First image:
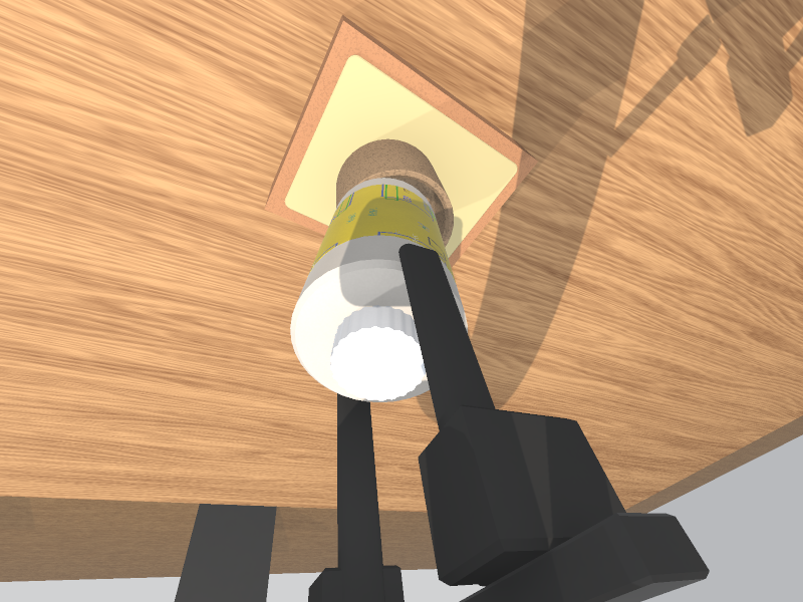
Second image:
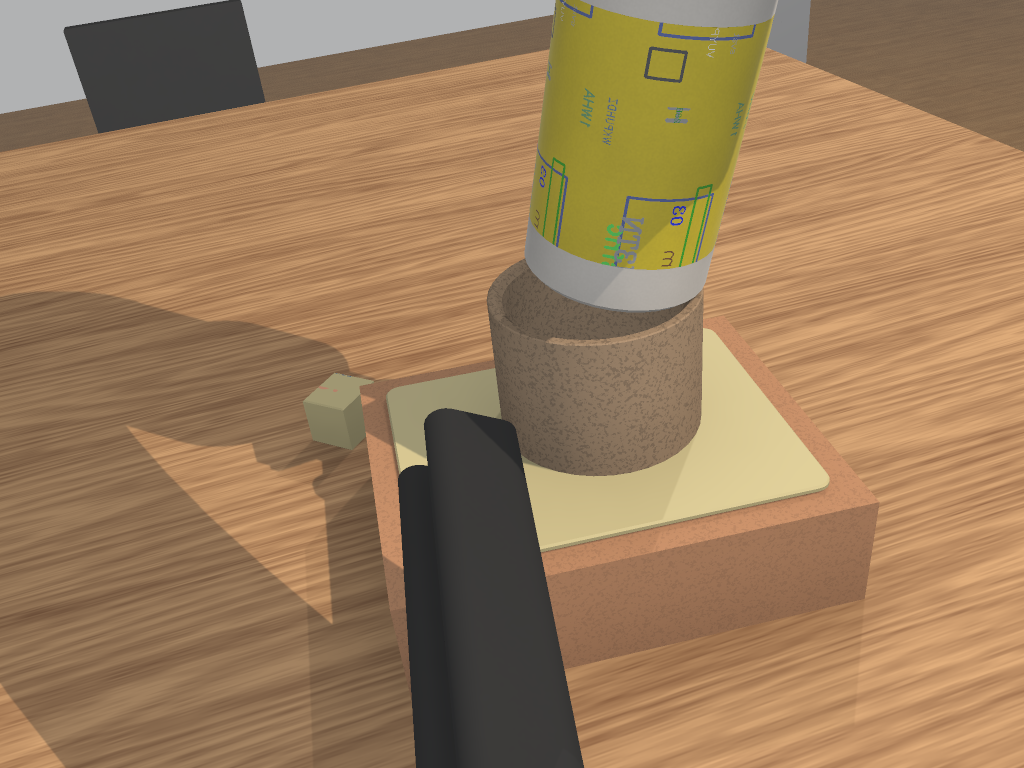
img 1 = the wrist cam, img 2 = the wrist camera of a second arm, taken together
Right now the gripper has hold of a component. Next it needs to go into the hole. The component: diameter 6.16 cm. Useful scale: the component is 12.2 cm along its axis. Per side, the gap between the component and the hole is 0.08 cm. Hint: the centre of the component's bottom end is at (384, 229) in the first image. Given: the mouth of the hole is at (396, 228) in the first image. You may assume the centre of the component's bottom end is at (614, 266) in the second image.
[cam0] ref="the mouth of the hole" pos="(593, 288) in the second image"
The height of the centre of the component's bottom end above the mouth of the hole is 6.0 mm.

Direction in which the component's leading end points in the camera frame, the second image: [-0.10, 0.80, 0.59]

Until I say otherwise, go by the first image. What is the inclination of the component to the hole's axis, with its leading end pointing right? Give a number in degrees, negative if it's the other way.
4
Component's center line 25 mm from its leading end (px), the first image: (384, 246)
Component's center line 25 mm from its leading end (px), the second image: (627, 199)

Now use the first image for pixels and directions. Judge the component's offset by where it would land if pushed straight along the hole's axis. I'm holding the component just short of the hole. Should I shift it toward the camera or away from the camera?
I should shift it away from the camera.
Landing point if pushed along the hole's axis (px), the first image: (384, 224)
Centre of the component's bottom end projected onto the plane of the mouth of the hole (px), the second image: (614, 282)

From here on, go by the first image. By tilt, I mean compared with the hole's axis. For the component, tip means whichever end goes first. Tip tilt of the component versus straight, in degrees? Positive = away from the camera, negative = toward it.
+11°
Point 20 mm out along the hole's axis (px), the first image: (400, 245)
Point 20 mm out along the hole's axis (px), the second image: (590, 234)

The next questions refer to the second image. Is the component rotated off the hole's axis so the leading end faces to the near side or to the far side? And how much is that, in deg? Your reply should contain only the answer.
2° to the far side

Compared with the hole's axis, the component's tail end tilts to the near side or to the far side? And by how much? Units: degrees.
2° to the near side

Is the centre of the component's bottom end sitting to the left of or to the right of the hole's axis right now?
Right

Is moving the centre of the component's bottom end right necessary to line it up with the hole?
No
